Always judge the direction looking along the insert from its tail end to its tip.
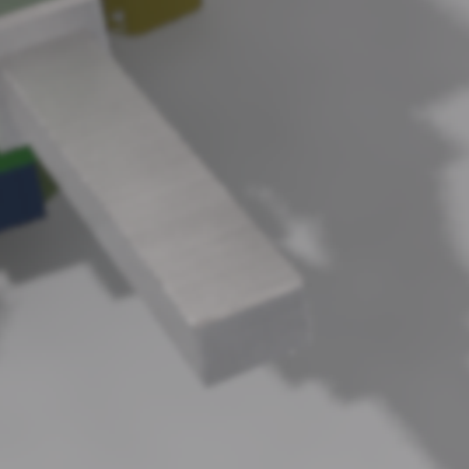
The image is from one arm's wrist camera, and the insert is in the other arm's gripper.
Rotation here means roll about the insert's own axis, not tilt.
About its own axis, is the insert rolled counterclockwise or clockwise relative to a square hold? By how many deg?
3 degrees clockwise
